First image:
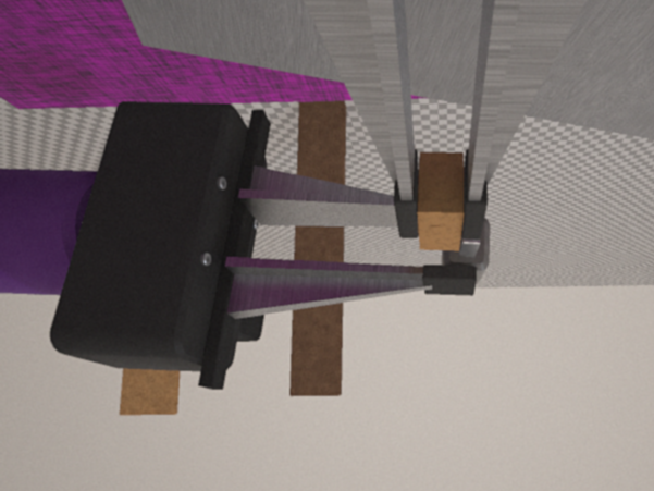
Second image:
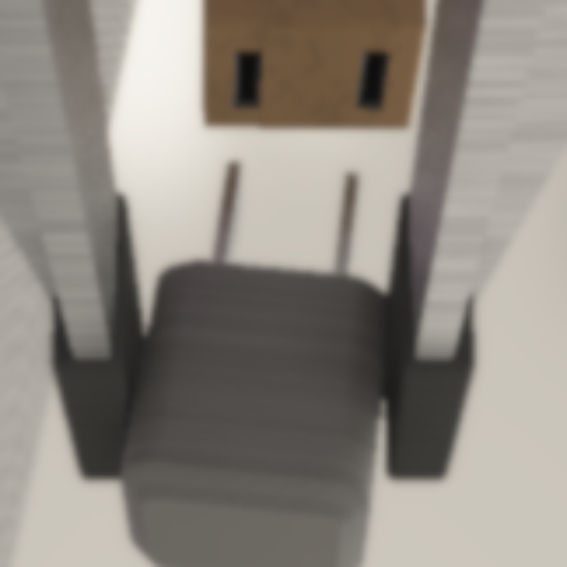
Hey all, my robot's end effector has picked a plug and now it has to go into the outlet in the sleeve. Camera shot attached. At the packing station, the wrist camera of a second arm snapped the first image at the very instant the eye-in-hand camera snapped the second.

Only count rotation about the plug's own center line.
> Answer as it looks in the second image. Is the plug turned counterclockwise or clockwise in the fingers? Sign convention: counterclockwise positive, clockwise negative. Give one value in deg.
0
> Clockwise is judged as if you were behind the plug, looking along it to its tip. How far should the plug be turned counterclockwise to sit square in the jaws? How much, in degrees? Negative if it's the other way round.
0
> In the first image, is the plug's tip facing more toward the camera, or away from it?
toward
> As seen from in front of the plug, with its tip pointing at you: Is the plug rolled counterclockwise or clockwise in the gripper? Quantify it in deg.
0°
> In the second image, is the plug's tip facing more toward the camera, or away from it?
away
